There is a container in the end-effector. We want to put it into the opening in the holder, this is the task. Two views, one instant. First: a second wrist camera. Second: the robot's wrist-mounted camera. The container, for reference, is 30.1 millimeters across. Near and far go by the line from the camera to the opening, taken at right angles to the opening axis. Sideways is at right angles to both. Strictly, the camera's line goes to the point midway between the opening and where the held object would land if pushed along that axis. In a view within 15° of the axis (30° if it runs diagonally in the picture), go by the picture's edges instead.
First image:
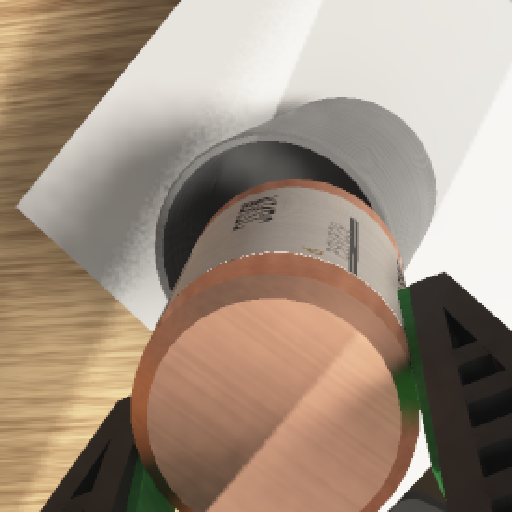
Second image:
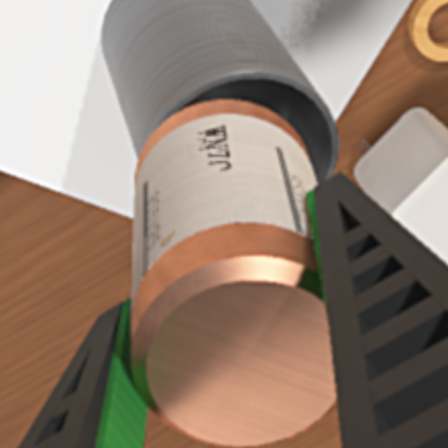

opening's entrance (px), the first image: [271, 253]
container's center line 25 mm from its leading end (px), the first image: [287, 339]
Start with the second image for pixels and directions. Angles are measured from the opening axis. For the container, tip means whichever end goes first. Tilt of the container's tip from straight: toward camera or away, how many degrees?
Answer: Away, 5.4°
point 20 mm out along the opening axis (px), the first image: [236, 284]
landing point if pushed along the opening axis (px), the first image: [305, 271]
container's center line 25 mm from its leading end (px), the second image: [233, 255]
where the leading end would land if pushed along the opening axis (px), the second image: [214, 158]
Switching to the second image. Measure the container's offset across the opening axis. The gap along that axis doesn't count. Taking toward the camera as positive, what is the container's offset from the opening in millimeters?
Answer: 3 mm
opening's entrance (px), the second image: [244, 162]
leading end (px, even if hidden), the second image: [222, 174]
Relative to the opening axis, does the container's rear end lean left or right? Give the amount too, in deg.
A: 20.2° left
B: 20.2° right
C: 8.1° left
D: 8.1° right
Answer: C
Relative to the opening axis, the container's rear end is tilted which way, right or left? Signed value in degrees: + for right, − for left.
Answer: -8.1
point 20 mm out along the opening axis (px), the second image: [275, 222]
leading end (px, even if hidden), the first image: [297, 280]
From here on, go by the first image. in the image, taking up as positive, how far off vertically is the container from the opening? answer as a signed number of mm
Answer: -2 mm
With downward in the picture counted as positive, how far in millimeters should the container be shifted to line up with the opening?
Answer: -2 mm
